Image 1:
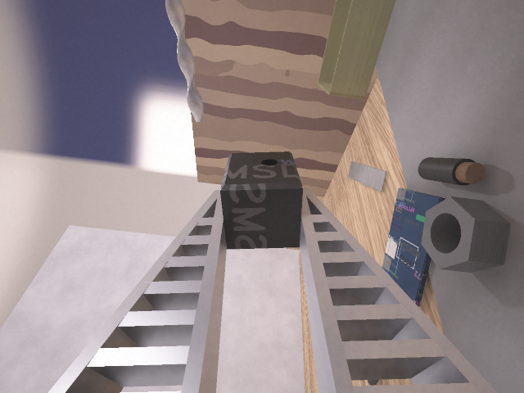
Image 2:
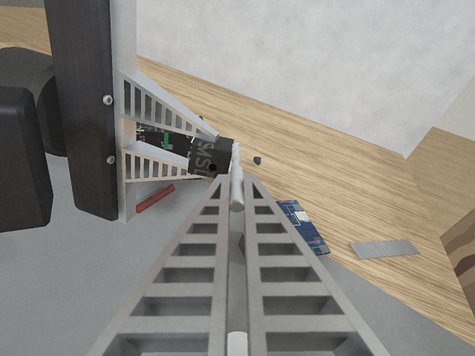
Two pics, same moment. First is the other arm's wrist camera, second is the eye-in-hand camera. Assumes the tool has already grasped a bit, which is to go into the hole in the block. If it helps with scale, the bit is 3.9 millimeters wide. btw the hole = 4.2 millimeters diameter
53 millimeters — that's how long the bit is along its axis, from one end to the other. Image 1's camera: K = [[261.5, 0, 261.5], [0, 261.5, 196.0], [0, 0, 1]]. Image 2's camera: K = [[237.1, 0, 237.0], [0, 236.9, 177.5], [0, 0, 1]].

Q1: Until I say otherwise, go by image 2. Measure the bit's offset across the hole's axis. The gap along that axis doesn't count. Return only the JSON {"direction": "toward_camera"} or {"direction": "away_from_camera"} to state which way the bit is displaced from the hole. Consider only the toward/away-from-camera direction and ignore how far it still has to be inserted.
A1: {"direction": "toward_camera"}

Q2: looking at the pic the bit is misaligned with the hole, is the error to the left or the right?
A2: to the right

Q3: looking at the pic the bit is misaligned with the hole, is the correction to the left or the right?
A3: to the left

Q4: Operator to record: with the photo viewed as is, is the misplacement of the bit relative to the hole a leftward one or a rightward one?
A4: Rightward

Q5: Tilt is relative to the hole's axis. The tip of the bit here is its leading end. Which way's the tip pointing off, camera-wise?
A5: Away from the camera.

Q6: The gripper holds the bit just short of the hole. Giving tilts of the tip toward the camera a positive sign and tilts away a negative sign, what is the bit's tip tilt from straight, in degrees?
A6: -4°
